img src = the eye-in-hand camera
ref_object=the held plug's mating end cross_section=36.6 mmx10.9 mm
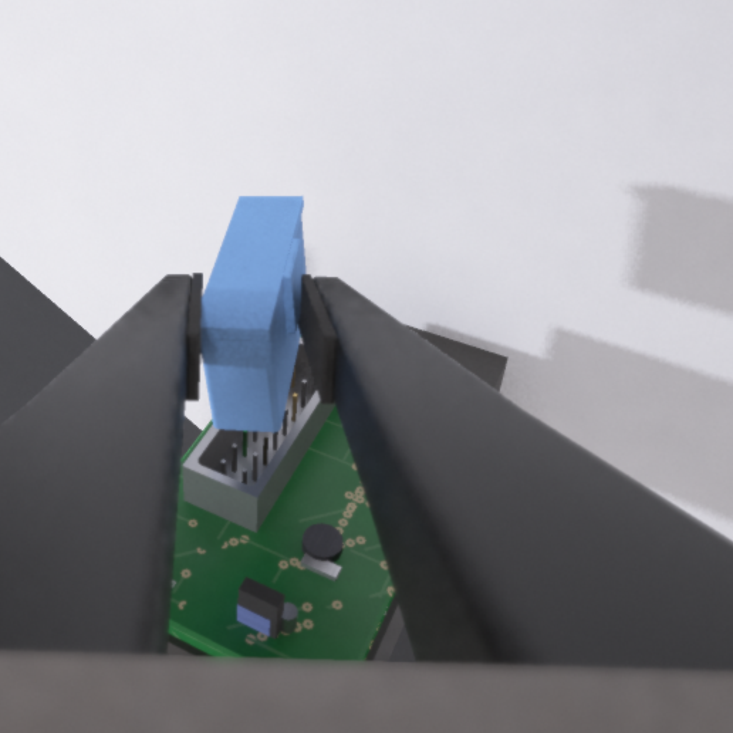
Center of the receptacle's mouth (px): (271, 406)
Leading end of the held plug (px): (264, 357)
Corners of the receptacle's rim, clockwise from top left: (285, 338), (338, 356), (253, 487), (195, 462)
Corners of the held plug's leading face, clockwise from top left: (251, 295), (309, 296), (280, 434), (212, 429)
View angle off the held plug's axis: 51°
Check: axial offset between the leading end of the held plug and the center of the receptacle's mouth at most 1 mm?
No
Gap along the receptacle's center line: 15 mm
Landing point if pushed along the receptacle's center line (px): (262, 419)
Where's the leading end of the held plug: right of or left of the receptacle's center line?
Left
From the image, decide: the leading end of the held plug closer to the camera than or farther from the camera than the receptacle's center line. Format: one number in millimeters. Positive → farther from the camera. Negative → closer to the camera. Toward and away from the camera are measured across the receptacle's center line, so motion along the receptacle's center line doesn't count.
-3
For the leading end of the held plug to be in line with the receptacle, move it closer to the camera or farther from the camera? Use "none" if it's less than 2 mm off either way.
Farther
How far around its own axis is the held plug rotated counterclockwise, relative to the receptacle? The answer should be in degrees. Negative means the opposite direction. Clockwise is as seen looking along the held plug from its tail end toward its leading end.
17
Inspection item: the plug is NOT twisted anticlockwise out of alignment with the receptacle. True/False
False
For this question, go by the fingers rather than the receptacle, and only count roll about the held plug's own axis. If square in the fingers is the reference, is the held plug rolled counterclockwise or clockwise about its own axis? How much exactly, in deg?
Clockwise, 12°
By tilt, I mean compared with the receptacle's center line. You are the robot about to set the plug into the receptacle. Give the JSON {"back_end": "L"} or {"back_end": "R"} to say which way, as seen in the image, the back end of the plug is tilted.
{"back_end": "L"}
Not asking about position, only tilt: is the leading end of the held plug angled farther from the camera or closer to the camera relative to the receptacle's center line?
Closer
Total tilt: 8°
